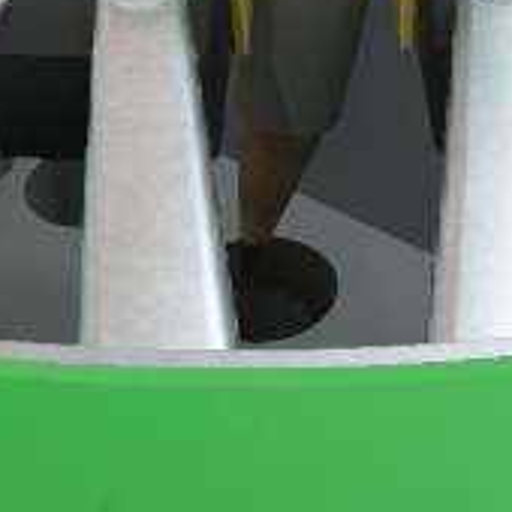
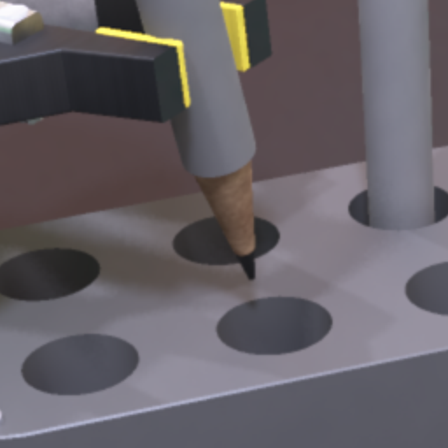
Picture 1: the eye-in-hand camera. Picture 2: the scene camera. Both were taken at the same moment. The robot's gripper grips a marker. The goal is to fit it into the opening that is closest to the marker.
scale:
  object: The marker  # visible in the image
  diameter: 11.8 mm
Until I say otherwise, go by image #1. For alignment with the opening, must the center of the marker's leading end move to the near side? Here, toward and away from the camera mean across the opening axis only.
No
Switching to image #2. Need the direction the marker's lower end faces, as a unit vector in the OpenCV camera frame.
[0.21, 0.69, 0.69]
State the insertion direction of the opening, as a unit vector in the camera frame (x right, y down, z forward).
[0.08, 0.83, 0.55]
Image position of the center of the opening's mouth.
[274, 325]
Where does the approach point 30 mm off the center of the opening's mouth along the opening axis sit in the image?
[260, 157]
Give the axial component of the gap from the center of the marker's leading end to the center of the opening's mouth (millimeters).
7.0 mm
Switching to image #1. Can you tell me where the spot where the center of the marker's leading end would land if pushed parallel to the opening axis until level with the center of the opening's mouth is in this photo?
[250, 313]
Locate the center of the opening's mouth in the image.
[260, 286]
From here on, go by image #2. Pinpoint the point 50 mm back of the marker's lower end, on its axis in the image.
[182, 18]
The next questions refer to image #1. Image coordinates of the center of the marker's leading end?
[246, 273]
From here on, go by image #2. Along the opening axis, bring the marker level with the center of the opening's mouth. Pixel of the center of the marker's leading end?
[255, 315]
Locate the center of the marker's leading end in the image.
[251, 278]
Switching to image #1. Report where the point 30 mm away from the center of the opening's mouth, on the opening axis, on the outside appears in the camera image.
[242, 92]
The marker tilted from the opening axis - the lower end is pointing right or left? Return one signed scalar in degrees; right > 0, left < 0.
-13
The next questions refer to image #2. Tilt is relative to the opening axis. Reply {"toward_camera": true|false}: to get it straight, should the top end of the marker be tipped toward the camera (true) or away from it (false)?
{"toward_camera": false}
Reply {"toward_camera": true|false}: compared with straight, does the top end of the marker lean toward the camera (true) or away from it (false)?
{"toward_camera": true}
